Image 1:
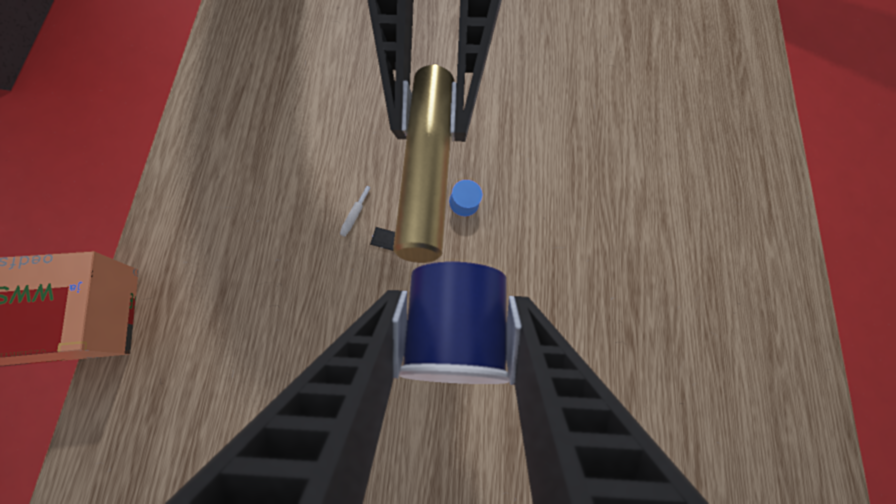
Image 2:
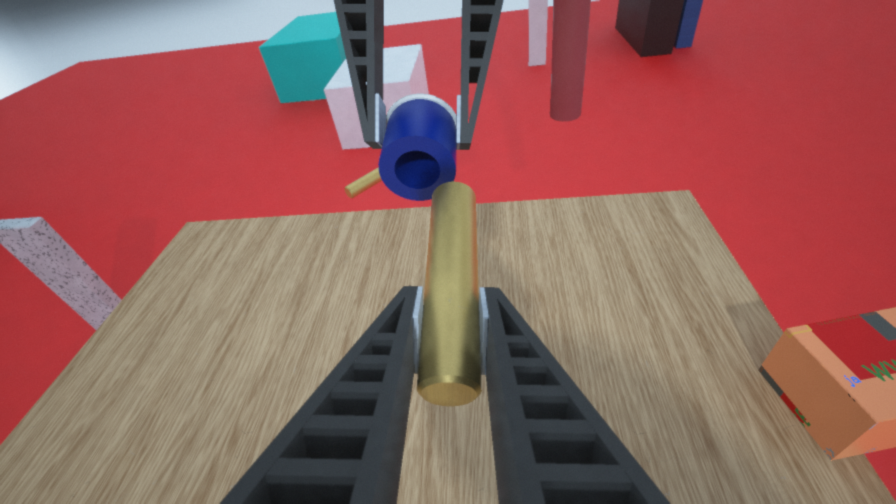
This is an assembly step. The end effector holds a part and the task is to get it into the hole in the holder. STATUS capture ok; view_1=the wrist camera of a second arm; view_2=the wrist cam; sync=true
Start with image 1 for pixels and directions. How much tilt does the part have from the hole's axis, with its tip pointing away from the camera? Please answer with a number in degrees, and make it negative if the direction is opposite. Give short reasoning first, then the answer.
Tip at (417, 255)
50 mm back along its center line: (428, 135)
If it were straight, that would be at (427, 134)
The difference has a component of 1.6 px away from the camera
At about 1.6 px/mm, that's 1.6 / 1.6 = 1.0 mm
Its rear end leans asin(1.0 / 50) = 1° that way, so its tip points toward the camera
=> -1
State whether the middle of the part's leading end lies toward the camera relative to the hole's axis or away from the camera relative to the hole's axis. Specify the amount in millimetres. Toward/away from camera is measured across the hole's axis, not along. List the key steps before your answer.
Image 1: tip at (417, 255), hole at (458, 277)
Image 2: tip at (453, 197), hole at (417, 170)
Let g be the gap along the axis, d the offset away from image 1's camera, and s the offset to the right in image 1
s ≈ -14.1 mm
In image 1 it looks 6.9 mm out along the axis: 0.95 g - 0.3 d - 0.02 s = 6.9
In image 2 it looks 8.1 mm out along the axis: 0.58 g + 0.8 d + 0.16 s = 8.1
Solving: g = 9.0 mm, d = 6.4 mm
=> away, 6.4 mm
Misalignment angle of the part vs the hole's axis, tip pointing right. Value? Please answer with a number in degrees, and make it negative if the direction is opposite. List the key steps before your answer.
Tip at (417, 255)
50 mm back along its center line: (428, 135)
If it were straight, that would be at (427, 134)
The difference has a component of 1.1 px right
At about 2.59 px/mm, that's 1.1 / 2.59 = 0.4 mm
Its rear end leans asin(0.4 / 50) = 0° that way
=> 0
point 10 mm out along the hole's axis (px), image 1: (460, 248)
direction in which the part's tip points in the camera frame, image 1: [-0.06, 0.92, -0.38]
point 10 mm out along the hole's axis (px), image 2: (415, 186)
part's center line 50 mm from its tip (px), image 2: (451, 303)
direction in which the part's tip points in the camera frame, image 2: [0.03, -0.73, 0.68]
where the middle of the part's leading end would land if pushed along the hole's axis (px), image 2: (454, 183)
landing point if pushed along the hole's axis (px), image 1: (415, 280)
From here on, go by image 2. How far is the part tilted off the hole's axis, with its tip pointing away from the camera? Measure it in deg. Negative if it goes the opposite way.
-1
